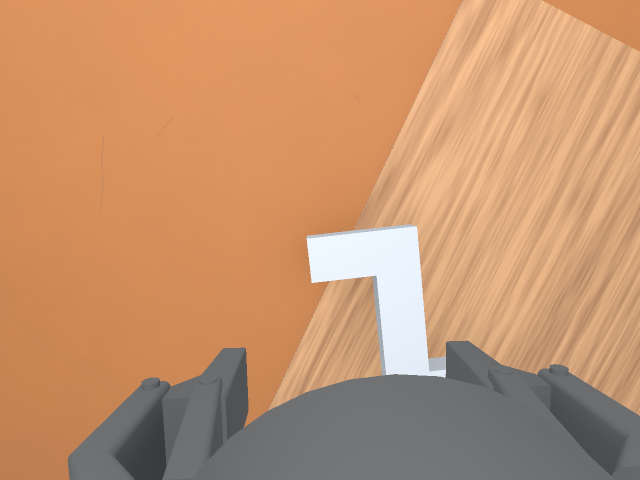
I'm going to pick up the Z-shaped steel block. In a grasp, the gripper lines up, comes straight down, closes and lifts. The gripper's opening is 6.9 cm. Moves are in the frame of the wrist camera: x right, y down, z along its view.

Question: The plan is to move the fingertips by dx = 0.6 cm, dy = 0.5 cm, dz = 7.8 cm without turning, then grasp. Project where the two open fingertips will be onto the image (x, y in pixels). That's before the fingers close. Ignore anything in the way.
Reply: (285, 338) and (412, 334)

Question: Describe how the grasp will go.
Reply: A finger hits the Z-shaped steel block on the way in.
